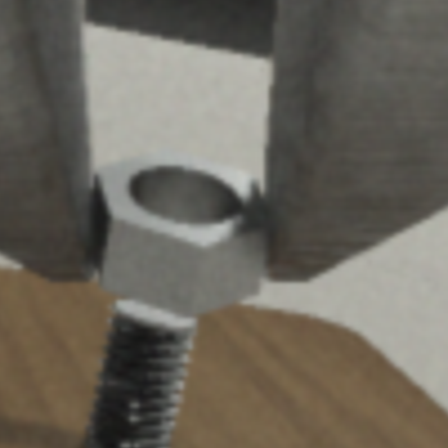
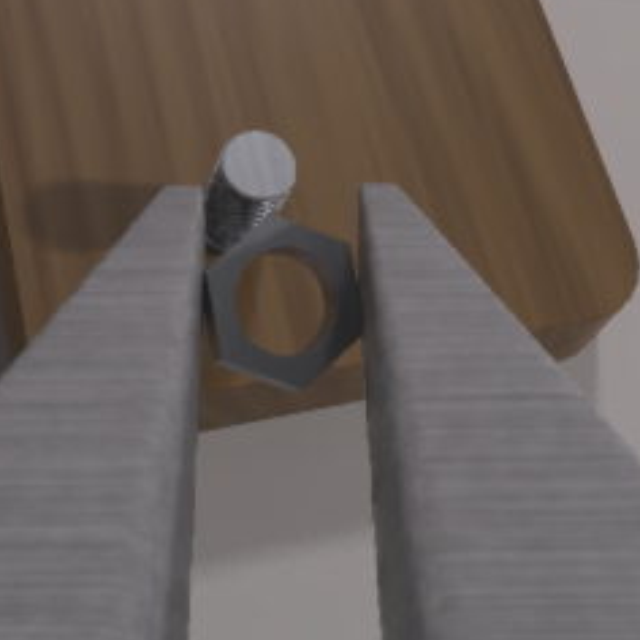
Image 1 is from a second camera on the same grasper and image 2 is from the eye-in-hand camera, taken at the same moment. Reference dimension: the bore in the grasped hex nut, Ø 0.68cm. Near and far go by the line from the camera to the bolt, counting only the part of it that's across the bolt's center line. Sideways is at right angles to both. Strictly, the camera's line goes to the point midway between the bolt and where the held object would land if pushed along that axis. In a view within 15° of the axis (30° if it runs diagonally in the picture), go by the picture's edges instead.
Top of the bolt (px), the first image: [155, 311]
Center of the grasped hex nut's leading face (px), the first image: [171, 270]
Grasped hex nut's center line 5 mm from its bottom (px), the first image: [184, 196]
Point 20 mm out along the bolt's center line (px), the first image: [222, 10]
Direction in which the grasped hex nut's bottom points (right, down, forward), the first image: [-0.16, 0.77, 0.62]
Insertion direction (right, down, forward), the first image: [-0.22, 0.92, 0.33]
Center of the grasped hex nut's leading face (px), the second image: [274, 306]
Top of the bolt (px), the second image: [259, 164]
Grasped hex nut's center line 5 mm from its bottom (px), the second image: [286, 300]
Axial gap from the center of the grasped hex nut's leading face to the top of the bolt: 5.8 mm
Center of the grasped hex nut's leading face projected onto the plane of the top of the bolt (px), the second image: [256, 338]
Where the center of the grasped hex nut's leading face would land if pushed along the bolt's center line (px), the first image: [150, 363]
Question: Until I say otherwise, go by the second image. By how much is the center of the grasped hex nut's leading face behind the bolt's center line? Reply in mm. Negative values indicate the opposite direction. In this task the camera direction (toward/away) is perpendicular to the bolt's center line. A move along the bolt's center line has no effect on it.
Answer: -12.3
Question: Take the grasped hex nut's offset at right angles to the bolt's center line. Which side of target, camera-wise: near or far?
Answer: Near.
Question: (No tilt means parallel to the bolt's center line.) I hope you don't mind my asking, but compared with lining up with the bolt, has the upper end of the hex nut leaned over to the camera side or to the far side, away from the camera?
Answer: Camera side
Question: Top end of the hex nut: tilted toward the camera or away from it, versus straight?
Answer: Toward
